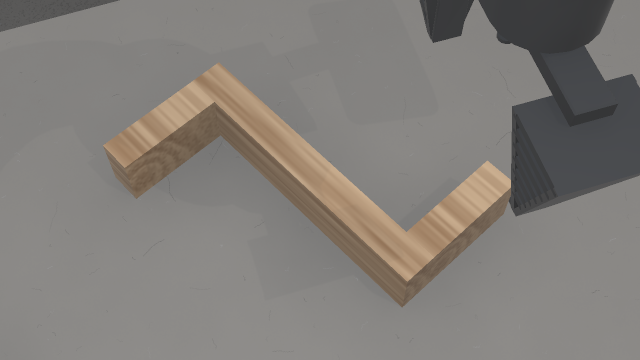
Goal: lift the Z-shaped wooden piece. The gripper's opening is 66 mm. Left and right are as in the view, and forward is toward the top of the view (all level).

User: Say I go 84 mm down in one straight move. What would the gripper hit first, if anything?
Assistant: Nothing
